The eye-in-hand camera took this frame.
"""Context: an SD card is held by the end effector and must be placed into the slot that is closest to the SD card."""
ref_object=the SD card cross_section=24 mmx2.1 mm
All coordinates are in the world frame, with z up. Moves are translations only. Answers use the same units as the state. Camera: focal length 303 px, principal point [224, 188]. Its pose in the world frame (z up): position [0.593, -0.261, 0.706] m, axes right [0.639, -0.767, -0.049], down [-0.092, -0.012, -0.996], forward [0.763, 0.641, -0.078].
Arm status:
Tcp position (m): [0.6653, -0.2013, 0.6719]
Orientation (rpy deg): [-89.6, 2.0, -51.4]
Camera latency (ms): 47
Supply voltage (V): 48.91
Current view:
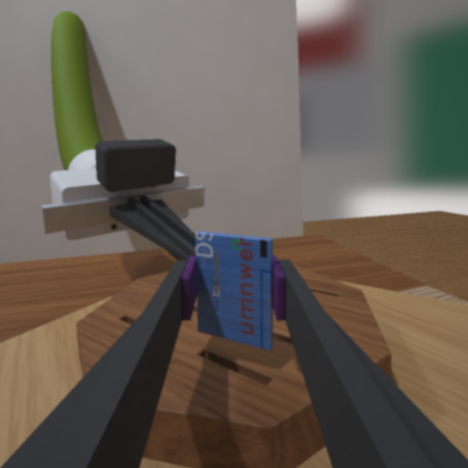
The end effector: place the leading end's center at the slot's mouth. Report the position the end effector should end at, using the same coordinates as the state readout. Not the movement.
[0.6650, -0.2007, 0.6638]
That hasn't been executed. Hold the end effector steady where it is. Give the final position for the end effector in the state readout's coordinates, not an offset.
[0.6653, -0.2013, 0.6719]
